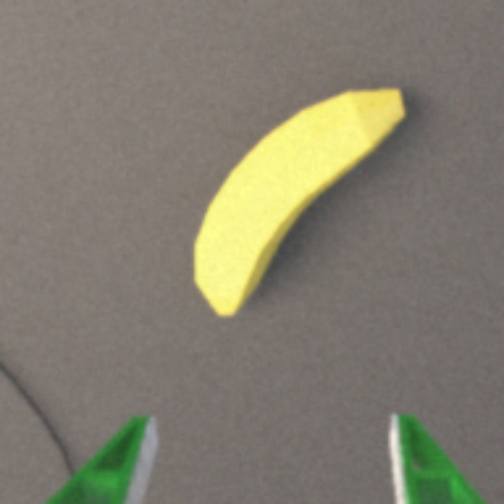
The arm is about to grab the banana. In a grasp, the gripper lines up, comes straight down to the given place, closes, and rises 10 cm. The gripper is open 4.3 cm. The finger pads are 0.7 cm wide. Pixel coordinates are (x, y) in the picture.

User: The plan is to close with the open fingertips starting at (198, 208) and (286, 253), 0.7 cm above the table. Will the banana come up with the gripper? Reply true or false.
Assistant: true
